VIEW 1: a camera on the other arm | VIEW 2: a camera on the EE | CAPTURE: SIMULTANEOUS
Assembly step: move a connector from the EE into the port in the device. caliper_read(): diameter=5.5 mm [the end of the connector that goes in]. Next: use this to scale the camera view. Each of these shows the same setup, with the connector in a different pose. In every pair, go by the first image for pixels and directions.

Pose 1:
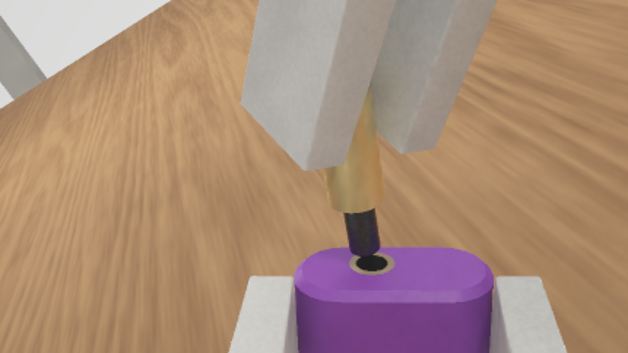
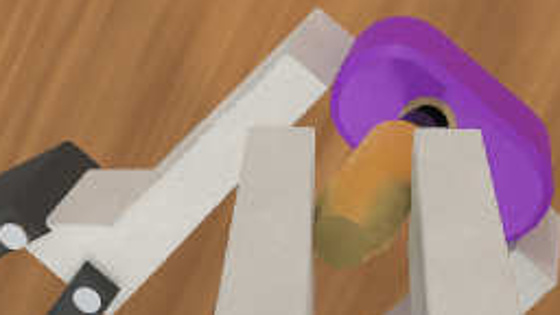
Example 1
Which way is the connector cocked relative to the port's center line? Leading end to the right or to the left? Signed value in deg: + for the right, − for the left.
7
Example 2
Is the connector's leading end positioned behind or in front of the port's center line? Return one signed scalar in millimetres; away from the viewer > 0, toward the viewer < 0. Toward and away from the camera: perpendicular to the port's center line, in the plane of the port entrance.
0
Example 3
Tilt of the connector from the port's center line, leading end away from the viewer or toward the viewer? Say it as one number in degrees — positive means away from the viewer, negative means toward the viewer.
5
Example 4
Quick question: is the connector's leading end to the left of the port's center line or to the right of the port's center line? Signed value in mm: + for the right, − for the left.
-1
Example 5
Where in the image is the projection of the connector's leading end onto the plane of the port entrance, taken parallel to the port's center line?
(365, 264)

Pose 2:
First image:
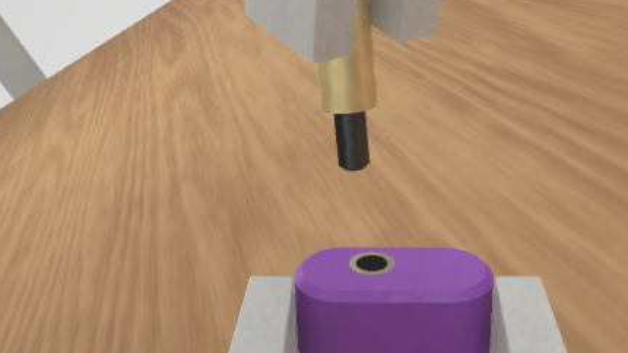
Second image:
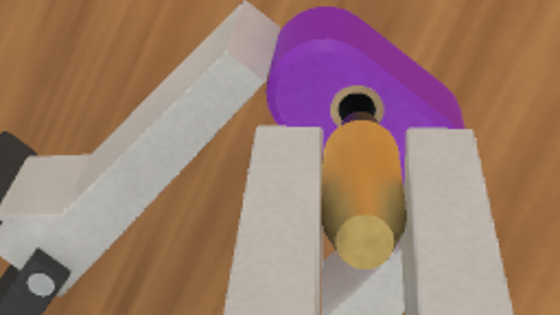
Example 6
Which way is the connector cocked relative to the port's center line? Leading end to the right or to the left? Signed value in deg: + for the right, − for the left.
4
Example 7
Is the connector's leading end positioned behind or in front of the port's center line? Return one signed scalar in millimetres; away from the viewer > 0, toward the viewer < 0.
4
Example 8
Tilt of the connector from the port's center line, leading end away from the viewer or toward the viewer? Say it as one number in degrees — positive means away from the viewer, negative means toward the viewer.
-5
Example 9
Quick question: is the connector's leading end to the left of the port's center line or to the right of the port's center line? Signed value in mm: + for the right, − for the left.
-3
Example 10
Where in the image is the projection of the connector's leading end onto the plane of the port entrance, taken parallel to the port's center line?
(355, 252)

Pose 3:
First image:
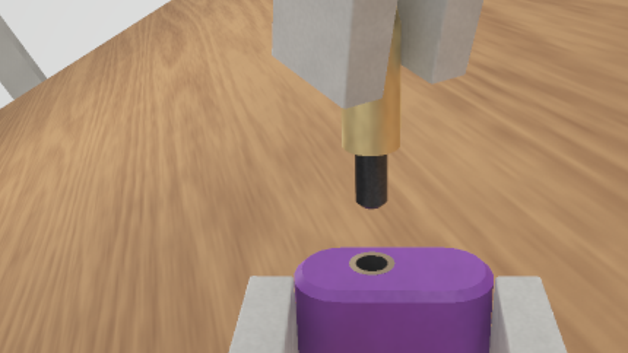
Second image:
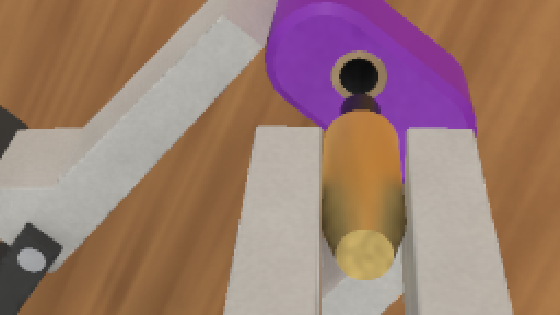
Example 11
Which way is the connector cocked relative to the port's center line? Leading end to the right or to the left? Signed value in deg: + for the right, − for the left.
0
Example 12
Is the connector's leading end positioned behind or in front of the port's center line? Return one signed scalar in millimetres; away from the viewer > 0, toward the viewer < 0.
0
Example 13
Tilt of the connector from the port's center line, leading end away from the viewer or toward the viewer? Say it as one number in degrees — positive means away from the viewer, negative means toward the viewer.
0
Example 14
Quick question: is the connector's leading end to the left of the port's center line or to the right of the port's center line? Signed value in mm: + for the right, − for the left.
0
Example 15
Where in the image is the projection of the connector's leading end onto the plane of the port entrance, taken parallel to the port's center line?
(371, 263)

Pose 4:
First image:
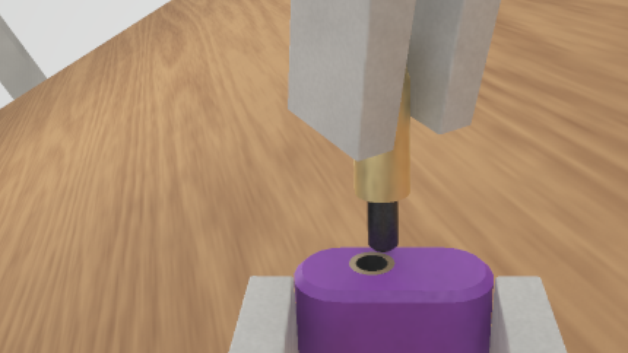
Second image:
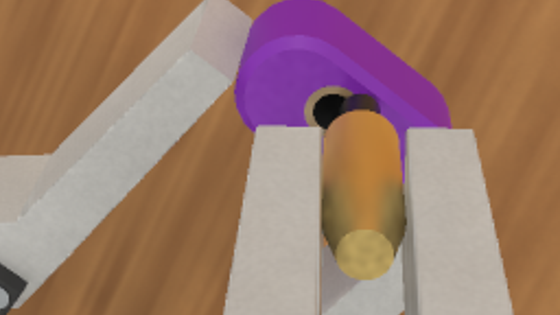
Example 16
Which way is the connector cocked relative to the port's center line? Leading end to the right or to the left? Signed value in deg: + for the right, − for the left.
1
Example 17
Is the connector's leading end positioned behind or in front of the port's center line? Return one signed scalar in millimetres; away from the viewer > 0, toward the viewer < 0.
3
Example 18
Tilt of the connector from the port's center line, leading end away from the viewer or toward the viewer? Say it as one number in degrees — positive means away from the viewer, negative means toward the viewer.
-1
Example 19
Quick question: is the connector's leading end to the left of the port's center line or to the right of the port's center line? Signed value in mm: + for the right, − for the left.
2
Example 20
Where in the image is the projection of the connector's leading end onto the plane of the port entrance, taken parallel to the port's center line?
(383, 254)

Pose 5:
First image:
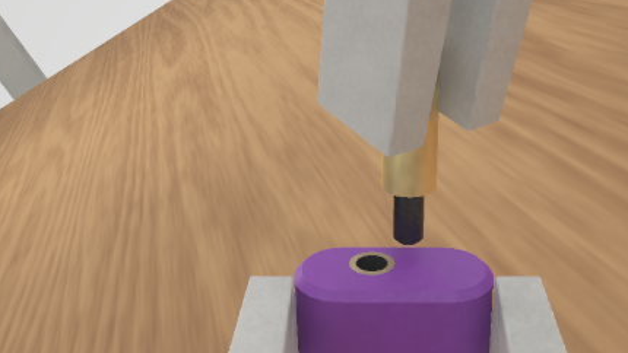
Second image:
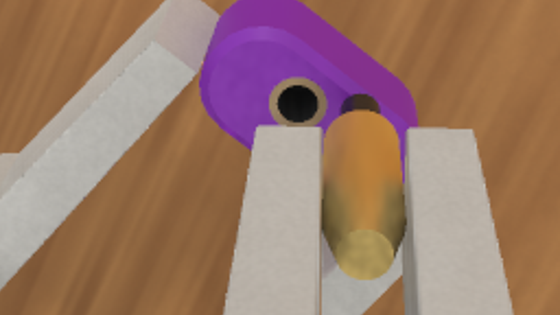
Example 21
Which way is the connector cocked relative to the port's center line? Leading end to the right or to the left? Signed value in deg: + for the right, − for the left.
0
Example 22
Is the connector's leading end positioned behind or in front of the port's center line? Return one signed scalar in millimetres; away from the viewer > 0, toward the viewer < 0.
6
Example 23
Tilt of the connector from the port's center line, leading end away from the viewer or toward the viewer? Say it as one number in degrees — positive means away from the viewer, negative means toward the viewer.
0
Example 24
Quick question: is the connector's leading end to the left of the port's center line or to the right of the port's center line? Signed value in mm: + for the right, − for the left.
6
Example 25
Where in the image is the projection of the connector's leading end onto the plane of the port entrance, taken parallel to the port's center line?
(408, 248)
